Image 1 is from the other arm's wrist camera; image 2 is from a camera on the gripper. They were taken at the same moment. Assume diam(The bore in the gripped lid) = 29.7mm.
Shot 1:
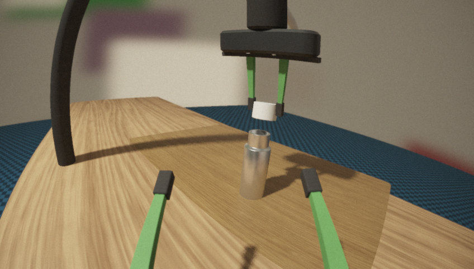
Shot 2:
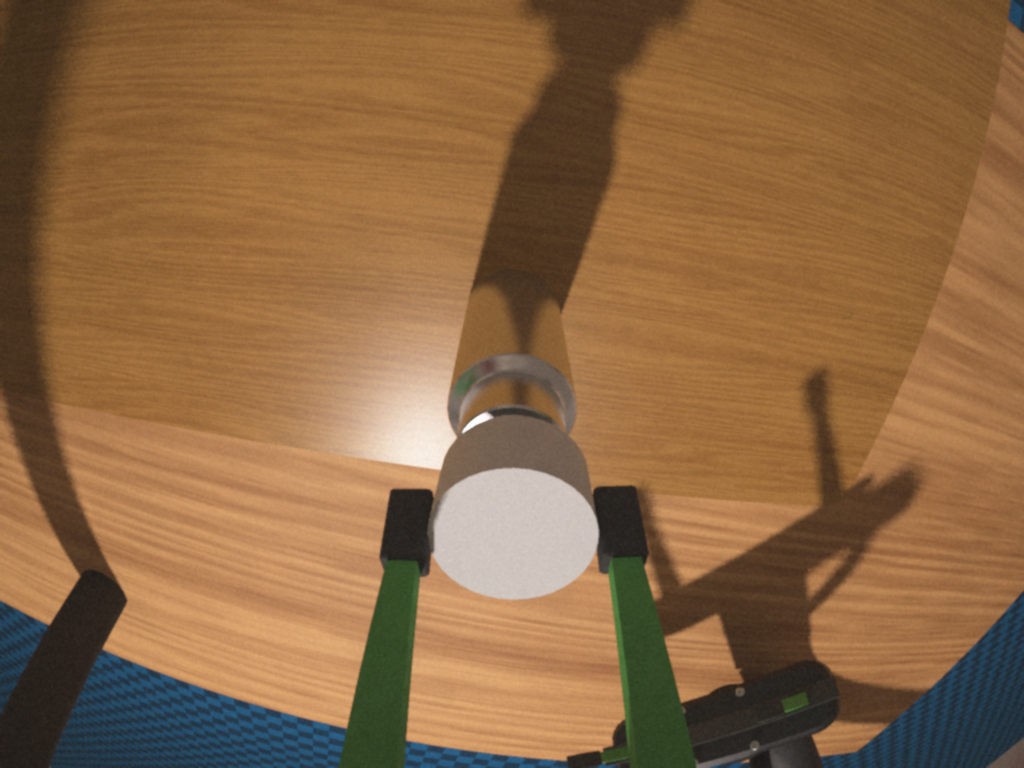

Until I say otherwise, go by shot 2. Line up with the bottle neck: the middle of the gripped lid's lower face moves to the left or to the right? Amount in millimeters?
Left, 1 mm

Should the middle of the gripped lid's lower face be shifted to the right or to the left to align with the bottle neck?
Left

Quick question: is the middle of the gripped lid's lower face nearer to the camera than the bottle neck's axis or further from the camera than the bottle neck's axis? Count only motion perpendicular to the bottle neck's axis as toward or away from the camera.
Nearer

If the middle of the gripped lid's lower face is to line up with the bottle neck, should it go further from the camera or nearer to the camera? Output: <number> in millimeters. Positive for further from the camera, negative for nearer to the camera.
6

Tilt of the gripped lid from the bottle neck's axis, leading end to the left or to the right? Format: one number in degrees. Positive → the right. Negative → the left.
1

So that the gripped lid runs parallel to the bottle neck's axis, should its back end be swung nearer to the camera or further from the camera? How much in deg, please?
Further, 5 degrees

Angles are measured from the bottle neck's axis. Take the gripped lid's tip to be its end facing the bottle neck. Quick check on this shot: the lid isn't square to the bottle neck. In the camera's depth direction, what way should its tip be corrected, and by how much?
Toward the camera, 5°
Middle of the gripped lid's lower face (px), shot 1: [264, 118]
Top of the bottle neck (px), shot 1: [259, 132]
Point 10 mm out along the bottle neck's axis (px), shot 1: [260, 124]
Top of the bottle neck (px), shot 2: [511, 454]
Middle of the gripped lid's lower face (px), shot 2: [514, 480]
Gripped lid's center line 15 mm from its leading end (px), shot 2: [513, 522]
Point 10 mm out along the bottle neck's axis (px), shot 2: [511, 479]
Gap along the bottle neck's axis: 18 mm
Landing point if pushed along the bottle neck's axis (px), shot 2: [514, 434]
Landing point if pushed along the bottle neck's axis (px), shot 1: [262, 131]

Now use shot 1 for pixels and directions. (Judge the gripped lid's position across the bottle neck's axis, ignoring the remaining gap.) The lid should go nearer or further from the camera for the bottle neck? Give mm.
Nearer, 5 mm.

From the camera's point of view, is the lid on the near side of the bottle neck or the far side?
The far side.

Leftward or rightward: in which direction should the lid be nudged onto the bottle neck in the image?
Leftward

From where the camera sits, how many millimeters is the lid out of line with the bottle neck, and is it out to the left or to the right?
3 mm, to the right
